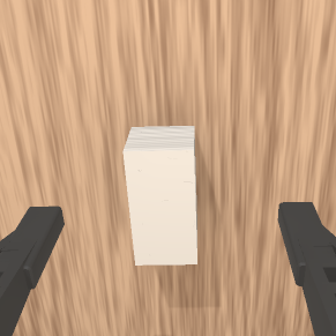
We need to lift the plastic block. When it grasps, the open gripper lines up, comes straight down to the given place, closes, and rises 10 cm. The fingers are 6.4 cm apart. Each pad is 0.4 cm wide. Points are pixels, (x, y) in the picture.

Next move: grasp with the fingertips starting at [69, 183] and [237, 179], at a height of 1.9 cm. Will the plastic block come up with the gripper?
Yes.
